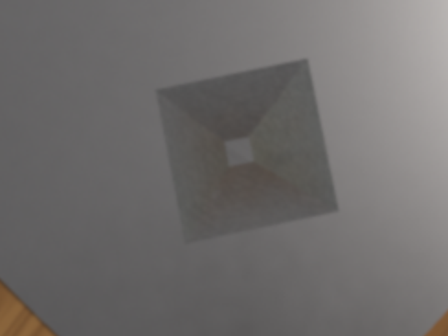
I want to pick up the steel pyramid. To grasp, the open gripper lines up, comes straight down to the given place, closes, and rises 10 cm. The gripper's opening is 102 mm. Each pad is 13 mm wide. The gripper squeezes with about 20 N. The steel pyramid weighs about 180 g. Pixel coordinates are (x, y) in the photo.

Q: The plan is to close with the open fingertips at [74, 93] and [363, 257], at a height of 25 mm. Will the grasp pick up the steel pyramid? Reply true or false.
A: false
